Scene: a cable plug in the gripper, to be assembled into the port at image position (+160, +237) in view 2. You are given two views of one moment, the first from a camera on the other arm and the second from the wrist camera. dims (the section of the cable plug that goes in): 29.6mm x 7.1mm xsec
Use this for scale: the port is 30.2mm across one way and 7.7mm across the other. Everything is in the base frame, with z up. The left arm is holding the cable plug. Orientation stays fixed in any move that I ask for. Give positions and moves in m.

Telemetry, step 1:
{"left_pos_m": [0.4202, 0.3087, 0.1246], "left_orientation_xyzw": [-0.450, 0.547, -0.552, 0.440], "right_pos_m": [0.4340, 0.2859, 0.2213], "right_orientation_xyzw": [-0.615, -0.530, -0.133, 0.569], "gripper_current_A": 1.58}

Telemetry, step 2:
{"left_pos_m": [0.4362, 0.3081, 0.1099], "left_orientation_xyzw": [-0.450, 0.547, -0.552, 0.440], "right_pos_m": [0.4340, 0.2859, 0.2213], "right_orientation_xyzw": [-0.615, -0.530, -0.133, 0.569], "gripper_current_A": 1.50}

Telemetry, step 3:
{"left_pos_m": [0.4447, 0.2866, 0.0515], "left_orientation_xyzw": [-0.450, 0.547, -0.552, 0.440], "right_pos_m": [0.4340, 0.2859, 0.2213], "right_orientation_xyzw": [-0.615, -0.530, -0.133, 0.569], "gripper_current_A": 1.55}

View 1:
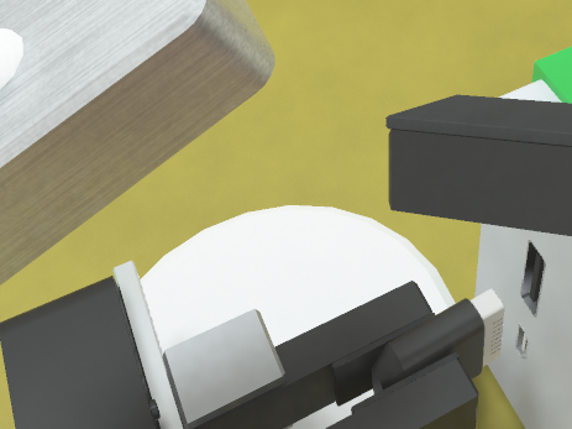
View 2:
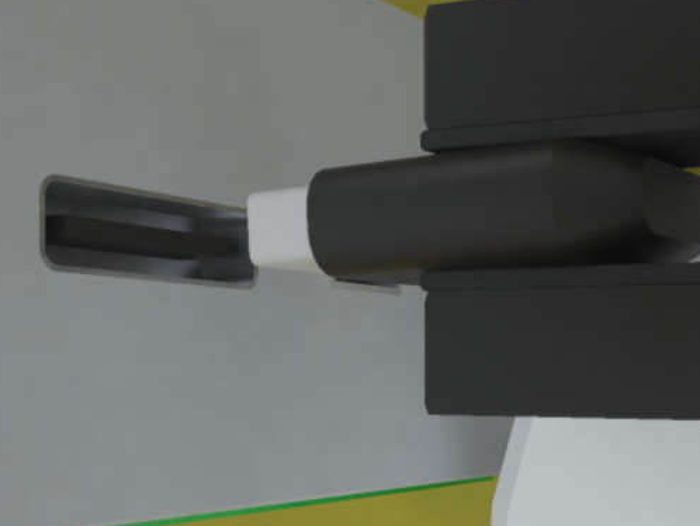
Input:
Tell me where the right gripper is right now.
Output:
[0.4340, 0.2859, 0.2213]
